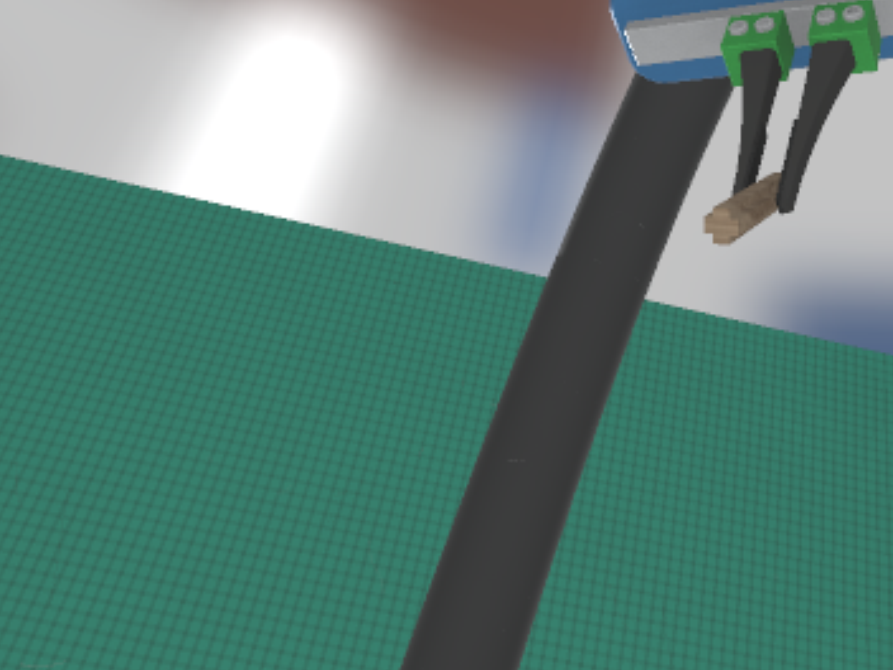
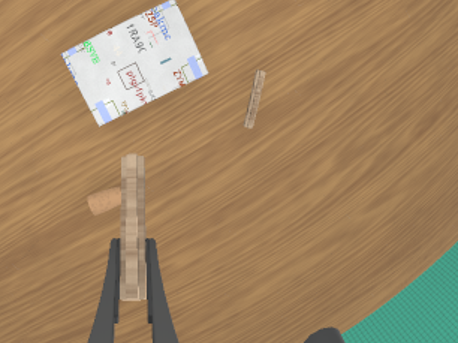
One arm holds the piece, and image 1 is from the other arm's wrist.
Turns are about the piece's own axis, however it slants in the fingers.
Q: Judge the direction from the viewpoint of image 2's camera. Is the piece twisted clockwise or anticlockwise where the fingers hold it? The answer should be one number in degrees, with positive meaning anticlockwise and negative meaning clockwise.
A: 8
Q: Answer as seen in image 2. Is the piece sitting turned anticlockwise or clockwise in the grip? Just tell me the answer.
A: Anticlockwise
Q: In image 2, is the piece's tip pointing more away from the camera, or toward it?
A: Away
